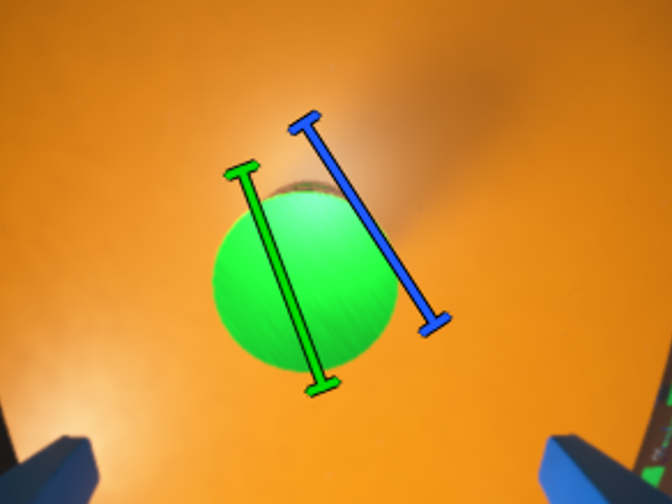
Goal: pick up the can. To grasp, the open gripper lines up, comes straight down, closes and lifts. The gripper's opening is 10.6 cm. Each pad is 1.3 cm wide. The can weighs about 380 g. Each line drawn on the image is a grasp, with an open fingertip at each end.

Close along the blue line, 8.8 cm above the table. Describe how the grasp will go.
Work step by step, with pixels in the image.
Open fingertips: [304, 122] and [434, 324]
Way in: clear.
The fingers overlap it by 2.2 cm from their tips.
They meet a corner or a slope.
That's too steep for friction to hold.
Answer: It slips out as the fingers close.
